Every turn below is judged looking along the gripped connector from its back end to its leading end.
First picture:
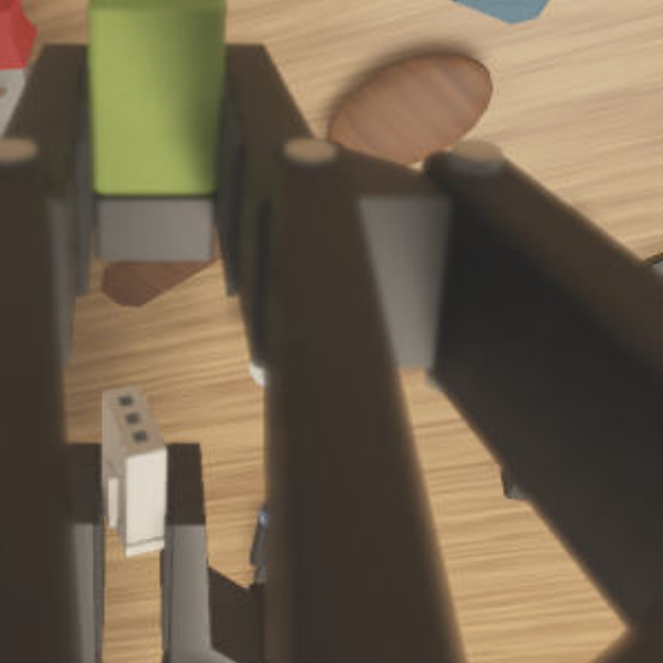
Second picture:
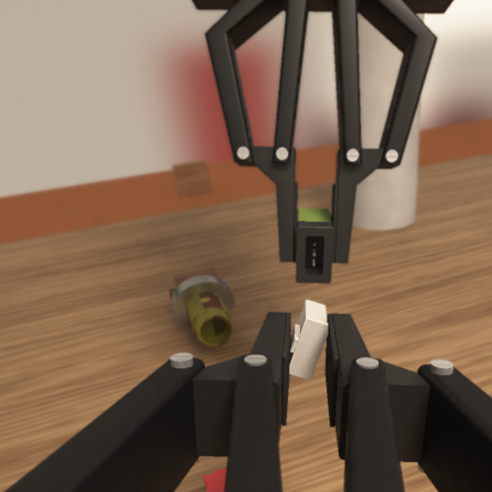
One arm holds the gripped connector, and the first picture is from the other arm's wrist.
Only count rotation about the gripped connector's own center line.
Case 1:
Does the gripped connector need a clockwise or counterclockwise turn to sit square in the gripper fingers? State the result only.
Counterclockwise
